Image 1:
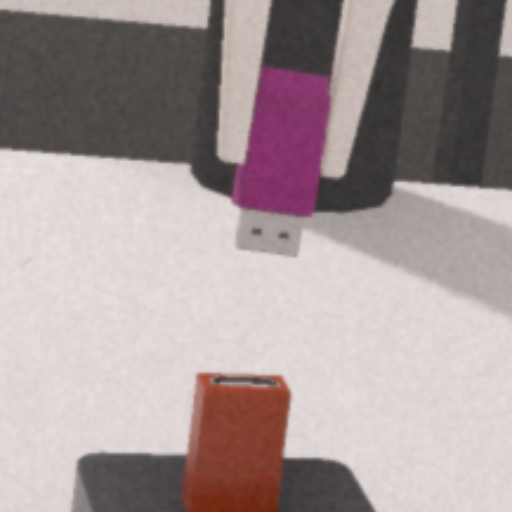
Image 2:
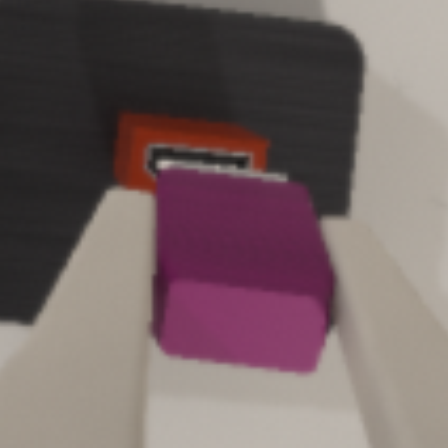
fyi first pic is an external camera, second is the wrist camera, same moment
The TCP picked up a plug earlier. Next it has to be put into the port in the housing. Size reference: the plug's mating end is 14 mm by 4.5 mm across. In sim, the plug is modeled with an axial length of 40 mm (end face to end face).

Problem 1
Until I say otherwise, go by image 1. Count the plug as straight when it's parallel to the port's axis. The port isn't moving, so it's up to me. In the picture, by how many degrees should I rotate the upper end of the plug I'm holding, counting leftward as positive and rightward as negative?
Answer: 2°

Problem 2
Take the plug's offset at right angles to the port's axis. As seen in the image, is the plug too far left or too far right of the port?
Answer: Too far right

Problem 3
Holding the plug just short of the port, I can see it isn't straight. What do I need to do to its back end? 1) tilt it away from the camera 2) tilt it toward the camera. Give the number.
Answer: 2

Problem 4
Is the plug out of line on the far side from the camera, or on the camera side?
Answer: On the camera side, 1.2 mm.
